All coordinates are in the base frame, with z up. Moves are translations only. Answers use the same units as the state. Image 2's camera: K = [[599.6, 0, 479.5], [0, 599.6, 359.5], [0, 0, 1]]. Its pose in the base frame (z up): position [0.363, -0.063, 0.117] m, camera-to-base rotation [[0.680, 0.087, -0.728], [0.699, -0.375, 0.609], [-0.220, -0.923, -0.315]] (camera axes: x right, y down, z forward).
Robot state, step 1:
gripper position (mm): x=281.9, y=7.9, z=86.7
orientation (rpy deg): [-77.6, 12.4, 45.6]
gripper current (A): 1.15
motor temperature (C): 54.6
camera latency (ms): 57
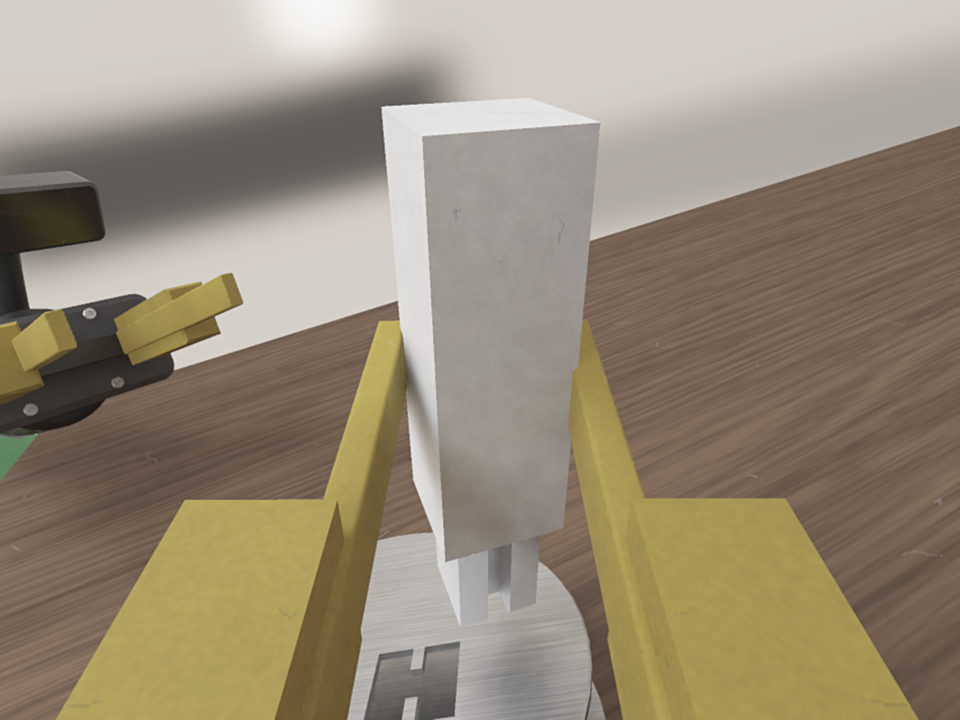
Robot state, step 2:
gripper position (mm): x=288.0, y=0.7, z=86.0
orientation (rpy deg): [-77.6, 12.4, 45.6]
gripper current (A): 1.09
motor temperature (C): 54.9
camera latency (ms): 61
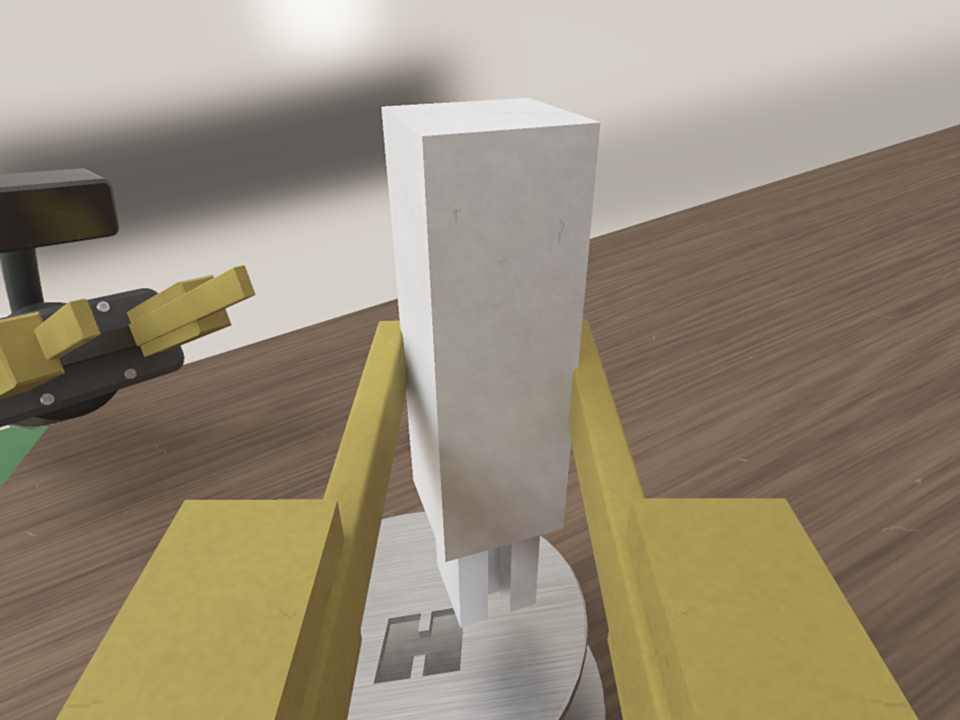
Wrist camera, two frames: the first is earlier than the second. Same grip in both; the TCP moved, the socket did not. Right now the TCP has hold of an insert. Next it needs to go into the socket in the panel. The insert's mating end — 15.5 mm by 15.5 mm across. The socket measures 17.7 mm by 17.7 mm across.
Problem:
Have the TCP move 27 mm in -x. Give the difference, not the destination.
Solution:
x=-27.0, y=0.0, z=0.0
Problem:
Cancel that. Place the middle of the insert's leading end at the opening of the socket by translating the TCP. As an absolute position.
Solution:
x=277.3, y=-11.2, z=75.4
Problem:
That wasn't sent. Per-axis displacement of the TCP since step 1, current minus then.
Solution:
x=6.1, y=-7.2, z=-0.7
